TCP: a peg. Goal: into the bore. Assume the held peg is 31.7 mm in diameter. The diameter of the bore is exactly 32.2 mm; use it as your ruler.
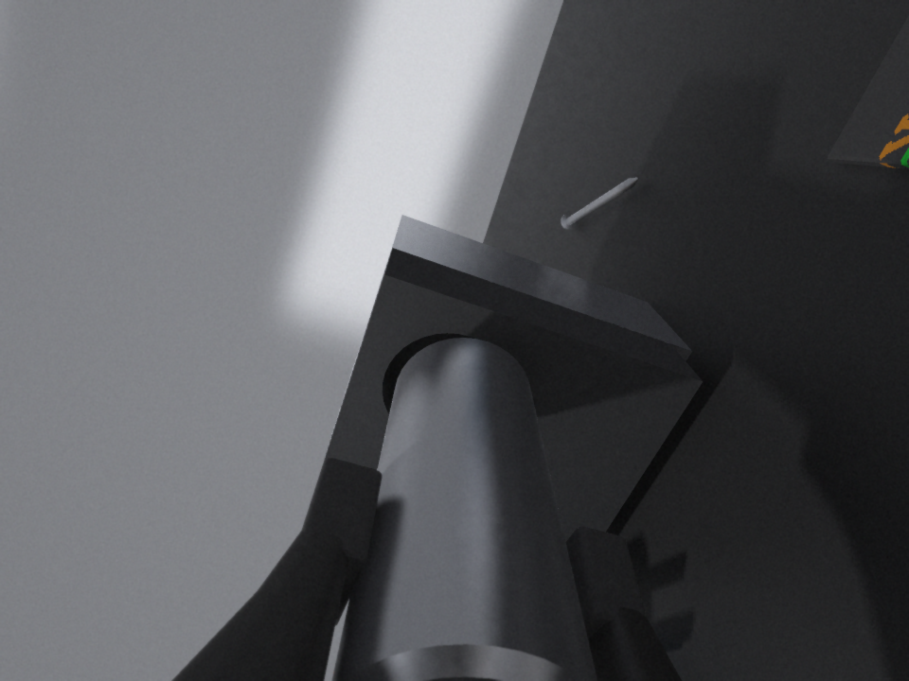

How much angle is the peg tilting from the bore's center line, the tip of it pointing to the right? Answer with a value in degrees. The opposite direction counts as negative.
2

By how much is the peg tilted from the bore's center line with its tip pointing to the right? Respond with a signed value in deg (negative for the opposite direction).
2

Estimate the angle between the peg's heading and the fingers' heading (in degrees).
8

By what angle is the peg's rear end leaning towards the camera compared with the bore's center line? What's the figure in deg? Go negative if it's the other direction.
0

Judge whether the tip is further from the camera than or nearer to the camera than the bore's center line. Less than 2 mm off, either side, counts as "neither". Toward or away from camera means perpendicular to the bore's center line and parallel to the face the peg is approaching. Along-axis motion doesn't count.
nearer

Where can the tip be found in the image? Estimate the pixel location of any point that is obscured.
[462, 395]

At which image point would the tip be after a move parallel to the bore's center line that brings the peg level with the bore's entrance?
[461, 382]

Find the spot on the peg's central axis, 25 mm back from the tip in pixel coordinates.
[463, 461]

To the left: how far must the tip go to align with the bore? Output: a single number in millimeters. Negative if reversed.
3.6

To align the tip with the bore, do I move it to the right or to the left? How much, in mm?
3.6 mm left

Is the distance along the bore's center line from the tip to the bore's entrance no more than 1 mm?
no

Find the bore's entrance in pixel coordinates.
[447, 392]

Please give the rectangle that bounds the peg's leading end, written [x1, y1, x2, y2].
[404, 342, 521, 443]

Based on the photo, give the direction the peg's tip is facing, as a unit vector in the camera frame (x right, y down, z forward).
[0.01, -0.44, 0.90]
